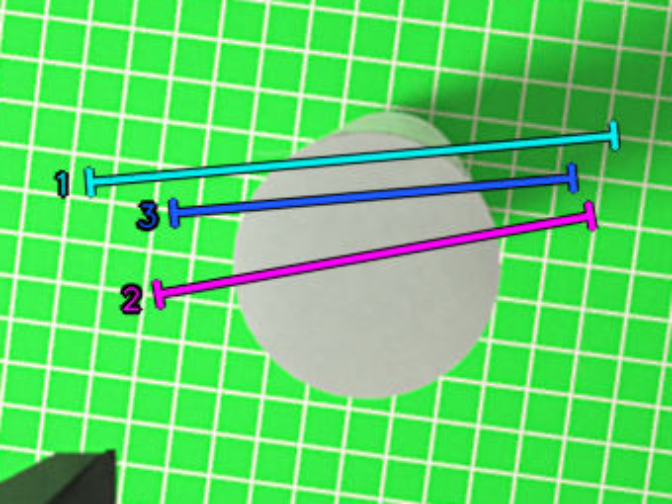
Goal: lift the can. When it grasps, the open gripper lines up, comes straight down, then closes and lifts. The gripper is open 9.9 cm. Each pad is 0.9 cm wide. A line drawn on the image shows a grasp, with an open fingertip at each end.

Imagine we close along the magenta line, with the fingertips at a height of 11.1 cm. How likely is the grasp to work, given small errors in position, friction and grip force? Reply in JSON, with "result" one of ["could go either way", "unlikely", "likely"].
{"result": "likely"}
